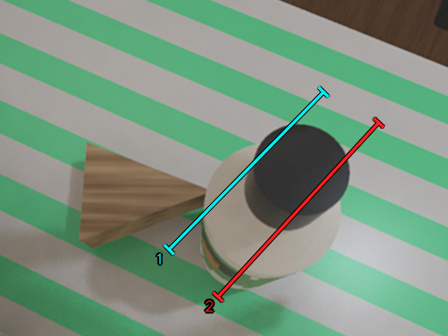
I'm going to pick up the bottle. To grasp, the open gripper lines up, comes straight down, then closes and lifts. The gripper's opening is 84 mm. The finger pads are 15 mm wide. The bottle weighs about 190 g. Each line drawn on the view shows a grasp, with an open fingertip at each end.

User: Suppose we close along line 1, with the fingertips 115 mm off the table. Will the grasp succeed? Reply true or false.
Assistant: false
